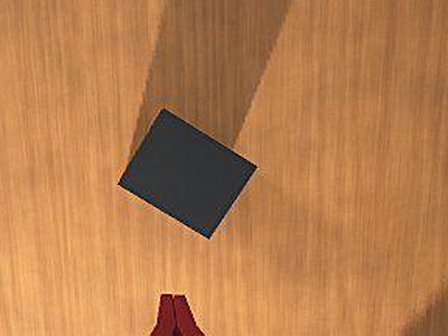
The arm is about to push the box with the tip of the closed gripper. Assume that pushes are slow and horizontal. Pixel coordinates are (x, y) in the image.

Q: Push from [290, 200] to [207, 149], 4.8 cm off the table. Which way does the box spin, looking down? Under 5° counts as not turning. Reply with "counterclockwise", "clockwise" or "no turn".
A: counterclockwise
